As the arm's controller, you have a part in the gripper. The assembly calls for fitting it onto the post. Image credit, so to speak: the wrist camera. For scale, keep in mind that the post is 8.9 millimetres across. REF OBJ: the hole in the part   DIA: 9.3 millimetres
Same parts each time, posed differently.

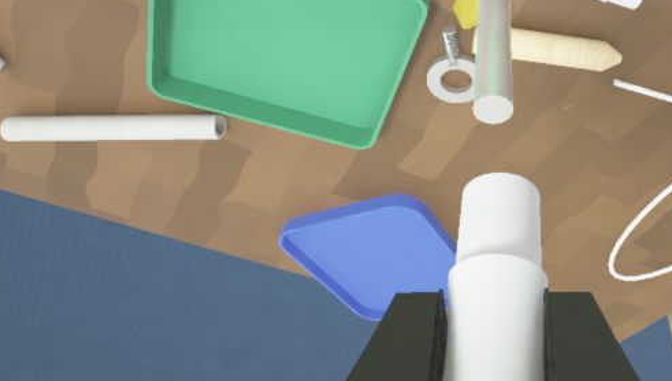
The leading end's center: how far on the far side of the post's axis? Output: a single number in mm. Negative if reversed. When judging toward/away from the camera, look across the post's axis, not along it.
-3.5
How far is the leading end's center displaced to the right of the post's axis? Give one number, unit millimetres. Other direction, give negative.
+1.7
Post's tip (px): (493, 109)
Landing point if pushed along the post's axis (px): (500, 98)

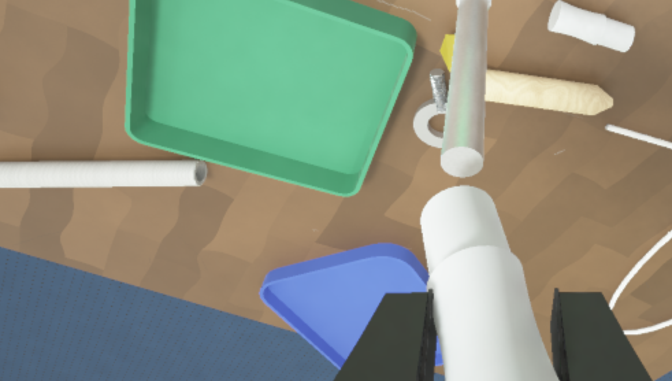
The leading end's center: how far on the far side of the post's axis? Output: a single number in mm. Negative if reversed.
-0.2
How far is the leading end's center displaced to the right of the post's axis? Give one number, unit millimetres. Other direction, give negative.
+0.1
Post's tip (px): (461, 162)
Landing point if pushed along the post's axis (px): (462, 161)

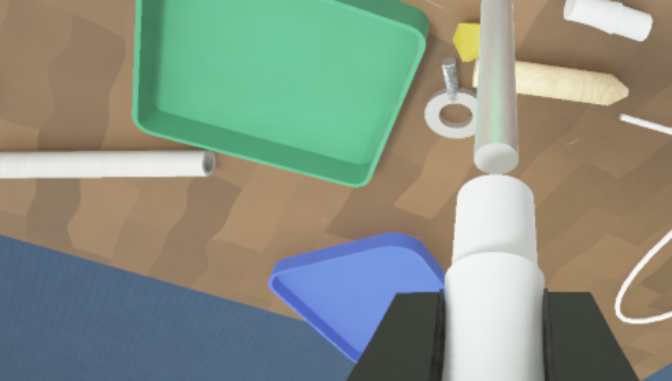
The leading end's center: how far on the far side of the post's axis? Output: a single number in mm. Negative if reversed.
0.0
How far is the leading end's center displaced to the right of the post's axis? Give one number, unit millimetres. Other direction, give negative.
-0.1
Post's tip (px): (496, 159)
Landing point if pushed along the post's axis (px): (495, 159)

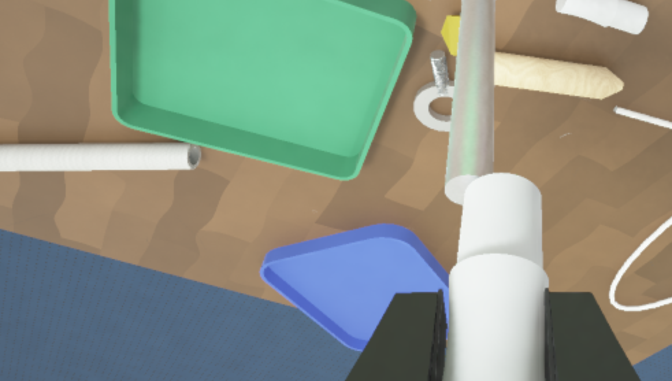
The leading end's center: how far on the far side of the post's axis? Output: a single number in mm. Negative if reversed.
+1.0
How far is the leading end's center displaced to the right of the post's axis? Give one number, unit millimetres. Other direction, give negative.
+6.2
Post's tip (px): (469, 190)
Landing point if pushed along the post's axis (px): (503, 194)

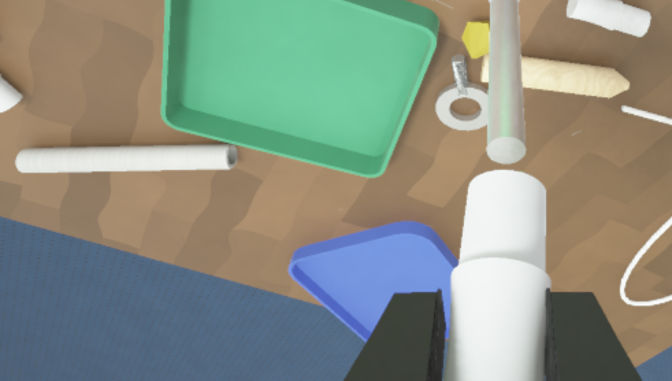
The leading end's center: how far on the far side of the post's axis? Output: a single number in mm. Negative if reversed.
-13.5
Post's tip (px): (506, 150)
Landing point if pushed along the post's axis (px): (506, 106)
